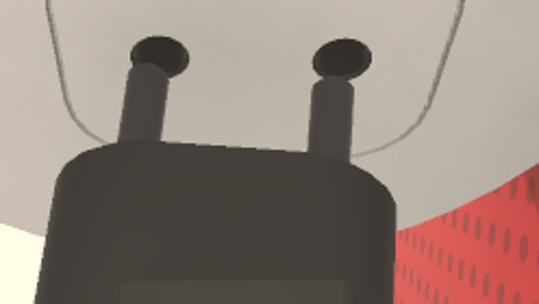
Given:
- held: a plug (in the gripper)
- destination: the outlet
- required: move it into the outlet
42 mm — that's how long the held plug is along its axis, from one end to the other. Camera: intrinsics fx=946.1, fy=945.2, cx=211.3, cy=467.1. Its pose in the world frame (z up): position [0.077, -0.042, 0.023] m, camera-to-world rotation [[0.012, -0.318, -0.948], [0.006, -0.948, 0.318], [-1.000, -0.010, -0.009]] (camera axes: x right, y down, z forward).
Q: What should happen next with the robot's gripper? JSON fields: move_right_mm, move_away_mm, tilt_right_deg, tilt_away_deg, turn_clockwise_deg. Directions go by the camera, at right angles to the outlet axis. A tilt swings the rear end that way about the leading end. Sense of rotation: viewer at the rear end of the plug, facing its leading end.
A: {"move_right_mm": 1.1, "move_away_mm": 0.5, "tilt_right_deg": 5, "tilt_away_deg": 1, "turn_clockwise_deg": 1}
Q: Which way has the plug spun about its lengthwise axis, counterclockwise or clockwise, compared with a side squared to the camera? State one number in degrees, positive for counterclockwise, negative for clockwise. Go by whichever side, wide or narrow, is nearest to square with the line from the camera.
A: +3
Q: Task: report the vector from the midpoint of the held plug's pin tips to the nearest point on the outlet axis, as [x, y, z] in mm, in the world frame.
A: [-0.4, 0.0, -1.1]
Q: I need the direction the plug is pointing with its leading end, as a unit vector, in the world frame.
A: [-0.02, 1.00, -0.09]
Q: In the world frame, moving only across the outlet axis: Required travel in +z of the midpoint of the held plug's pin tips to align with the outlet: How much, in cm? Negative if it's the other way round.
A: -0.1
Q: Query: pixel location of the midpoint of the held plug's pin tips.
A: (240, 81)
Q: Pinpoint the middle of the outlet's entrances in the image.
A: (251, 59)
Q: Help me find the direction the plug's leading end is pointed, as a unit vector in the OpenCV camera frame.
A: [0.09, -0.94, 0.34]
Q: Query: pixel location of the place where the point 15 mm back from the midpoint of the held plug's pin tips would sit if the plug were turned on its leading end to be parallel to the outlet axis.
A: (241, 207)
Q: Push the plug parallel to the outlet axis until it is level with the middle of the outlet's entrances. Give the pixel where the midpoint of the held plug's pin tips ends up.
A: (240, 56)
